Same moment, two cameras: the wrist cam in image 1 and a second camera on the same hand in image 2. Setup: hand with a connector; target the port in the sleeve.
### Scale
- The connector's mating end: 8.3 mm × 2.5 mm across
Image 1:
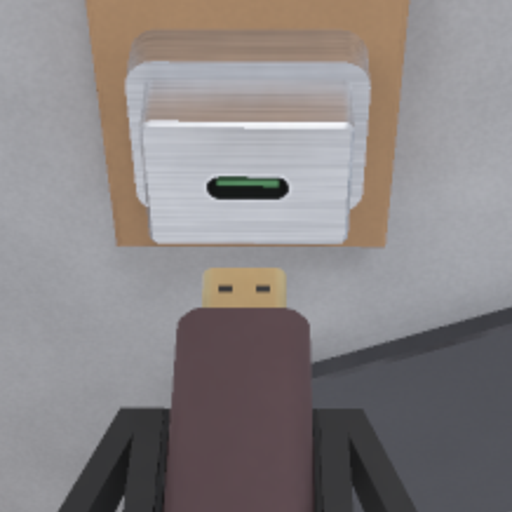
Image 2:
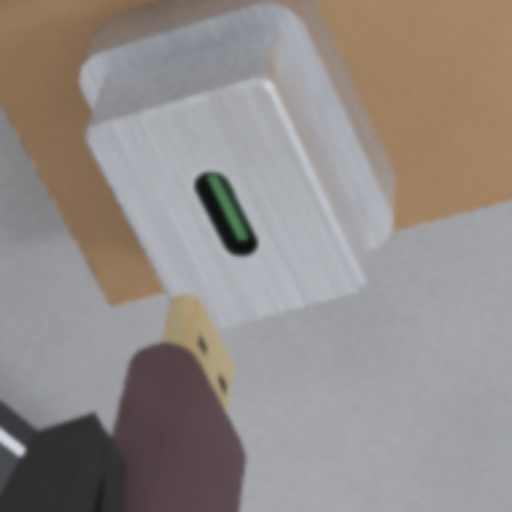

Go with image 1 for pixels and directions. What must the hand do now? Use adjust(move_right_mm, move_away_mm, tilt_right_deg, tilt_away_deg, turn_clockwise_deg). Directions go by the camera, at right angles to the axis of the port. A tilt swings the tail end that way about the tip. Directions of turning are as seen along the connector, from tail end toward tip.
adjust(0.1, -0.1, 0, 0, 0)
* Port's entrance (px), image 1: x=247, y=188
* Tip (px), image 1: x=244, y=275
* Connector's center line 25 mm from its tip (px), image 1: x=240, y=472
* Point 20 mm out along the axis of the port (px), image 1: x=244, y=320
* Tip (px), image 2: x=202, y=334
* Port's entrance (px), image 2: x=226, y=214
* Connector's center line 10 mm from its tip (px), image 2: x=182, y=442
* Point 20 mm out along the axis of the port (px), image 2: x=191, y=403
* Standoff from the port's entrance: 13.5 mm
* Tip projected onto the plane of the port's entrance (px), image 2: x=225, y=213
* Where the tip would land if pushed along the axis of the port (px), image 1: x=247, y=188
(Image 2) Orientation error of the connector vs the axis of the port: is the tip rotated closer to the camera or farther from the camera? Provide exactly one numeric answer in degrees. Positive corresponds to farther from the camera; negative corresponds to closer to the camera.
0
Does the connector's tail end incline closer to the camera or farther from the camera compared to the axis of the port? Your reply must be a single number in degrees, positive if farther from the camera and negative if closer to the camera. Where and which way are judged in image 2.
0
